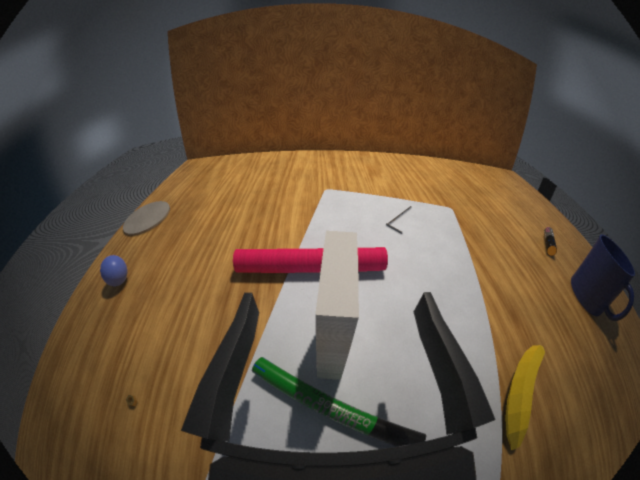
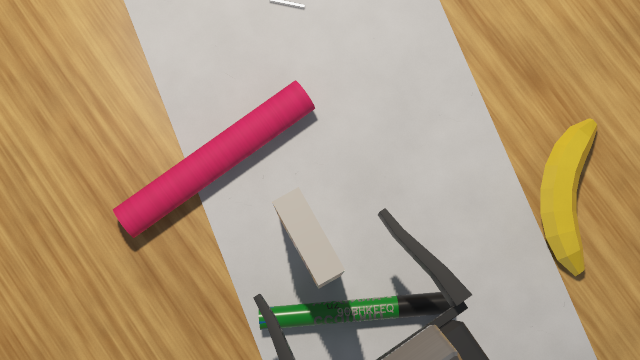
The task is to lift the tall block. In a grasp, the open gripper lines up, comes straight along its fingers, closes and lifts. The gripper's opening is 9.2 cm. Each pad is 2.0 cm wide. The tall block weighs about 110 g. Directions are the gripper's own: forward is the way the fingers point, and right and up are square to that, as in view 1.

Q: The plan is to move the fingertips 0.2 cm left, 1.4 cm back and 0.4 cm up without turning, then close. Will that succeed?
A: Yes

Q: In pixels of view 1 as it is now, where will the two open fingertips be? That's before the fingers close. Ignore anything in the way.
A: [245, 321] and [423, 320]

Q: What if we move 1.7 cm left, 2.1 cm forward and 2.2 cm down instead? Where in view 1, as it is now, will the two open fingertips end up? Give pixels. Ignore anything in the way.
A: [244, 295] and [377, 297]

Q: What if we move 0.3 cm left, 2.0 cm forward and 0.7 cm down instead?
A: [259, 283] and [403, 283]

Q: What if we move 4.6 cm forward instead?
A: [268, 248] and [400, 249]

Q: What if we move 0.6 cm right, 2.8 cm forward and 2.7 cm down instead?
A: [278, 293] and [404, 292]

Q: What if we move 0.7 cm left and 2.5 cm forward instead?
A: [252, 270] and [397, 271]

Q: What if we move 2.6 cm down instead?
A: [264, 325] and [405, 324]

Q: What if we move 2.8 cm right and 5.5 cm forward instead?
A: [309, 239] and [431, 240]

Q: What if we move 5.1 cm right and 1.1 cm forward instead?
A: [347, 289] and [479, 283]
